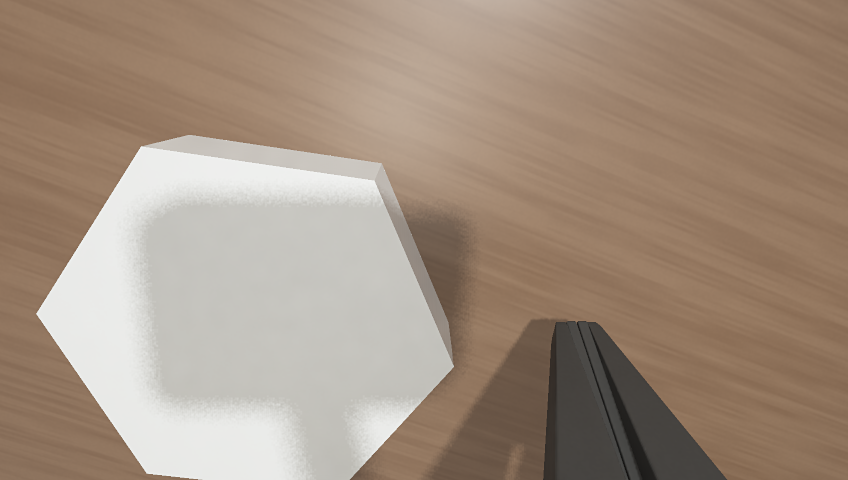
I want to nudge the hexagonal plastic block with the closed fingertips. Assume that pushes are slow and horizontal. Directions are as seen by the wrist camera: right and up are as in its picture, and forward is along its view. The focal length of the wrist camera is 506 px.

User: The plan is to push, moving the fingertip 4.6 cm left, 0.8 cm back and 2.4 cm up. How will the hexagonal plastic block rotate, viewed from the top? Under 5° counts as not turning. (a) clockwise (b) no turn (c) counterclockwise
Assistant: c
